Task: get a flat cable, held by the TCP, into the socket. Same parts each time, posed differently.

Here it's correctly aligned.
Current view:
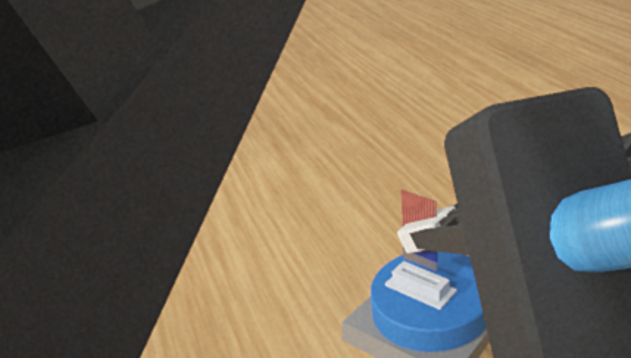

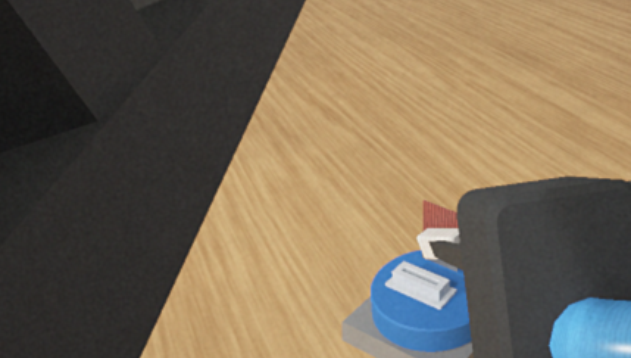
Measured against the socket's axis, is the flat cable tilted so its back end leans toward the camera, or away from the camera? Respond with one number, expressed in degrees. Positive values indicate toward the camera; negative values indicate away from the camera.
13
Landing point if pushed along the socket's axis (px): [440, 276]

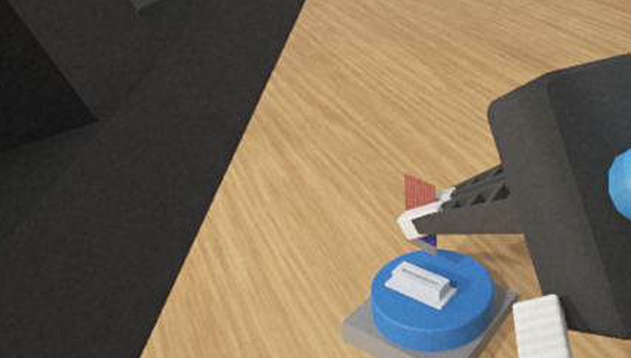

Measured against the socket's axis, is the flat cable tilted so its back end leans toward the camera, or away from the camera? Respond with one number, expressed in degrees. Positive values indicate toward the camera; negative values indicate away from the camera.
0
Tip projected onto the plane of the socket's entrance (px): [421, 265]

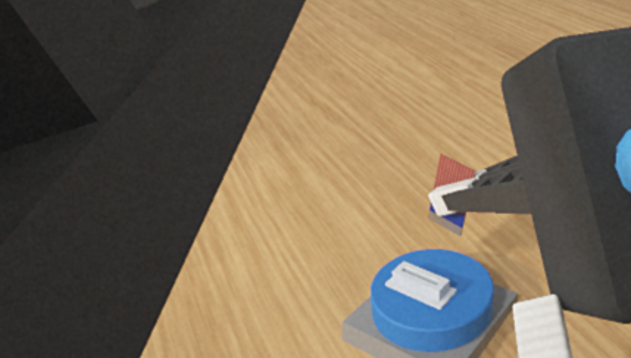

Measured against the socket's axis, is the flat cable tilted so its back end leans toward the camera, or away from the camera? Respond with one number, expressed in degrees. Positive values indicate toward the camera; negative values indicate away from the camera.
6
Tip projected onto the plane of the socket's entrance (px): [444, 262]

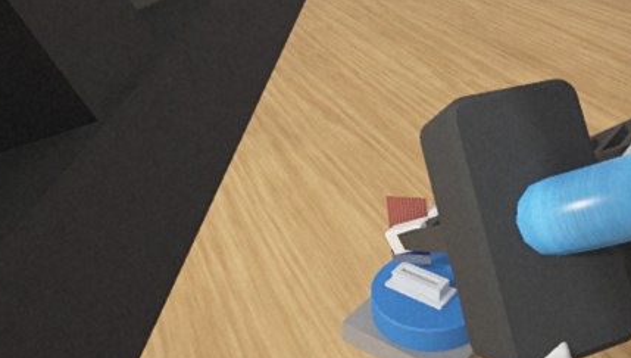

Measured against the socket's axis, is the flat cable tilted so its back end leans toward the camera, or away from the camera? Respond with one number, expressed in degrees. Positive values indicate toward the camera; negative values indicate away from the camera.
3
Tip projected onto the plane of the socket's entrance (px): [412, 268]

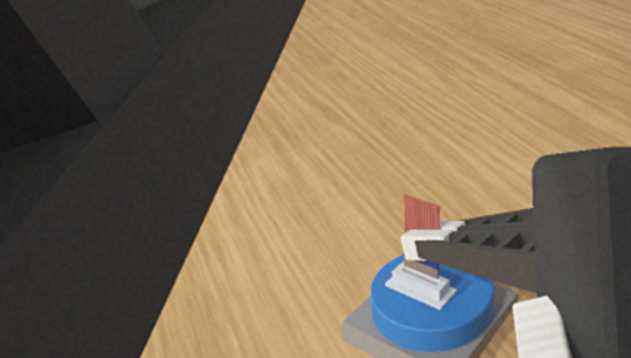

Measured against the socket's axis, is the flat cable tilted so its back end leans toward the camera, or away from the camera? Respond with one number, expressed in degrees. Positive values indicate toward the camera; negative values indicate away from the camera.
-3
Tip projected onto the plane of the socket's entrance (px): [421, 285]

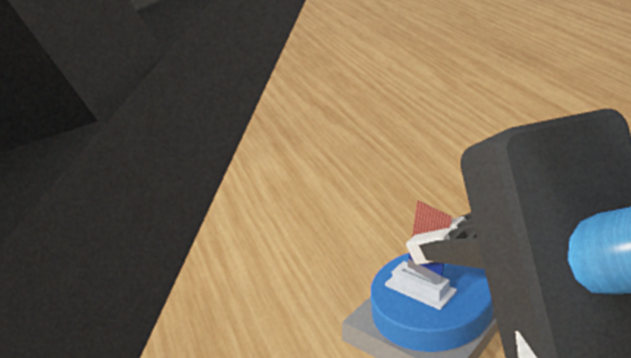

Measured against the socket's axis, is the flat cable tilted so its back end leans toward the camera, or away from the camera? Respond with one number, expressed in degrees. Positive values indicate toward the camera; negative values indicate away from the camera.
1
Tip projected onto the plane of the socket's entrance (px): [423, 277]

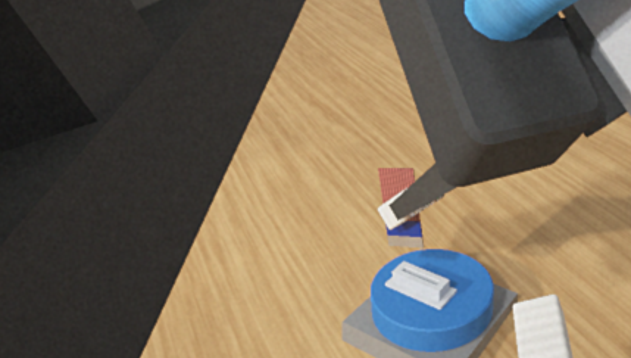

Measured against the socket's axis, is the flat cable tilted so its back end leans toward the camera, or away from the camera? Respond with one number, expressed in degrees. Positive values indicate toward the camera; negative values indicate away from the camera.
-15
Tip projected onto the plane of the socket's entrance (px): [407, 275]
